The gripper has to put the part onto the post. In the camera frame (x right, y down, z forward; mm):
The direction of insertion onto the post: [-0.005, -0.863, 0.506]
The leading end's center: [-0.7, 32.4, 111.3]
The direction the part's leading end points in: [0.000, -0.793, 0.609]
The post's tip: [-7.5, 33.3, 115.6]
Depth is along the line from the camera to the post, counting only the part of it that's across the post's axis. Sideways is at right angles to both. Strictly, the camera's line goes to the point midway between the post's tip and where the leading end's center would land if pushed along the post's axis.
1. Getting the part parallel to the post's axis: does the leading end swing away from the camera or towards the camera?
Towards
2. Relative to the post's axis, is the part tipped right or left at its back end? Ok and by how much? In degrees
Left, 0.6 degrees
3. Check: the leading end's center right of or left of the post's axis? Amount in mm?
Right, 6.7 mm
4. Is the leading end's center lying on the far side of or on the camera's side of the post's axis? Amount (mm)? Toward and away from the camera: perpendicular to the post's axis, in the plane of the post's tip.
Camera's side, 4.4 mm
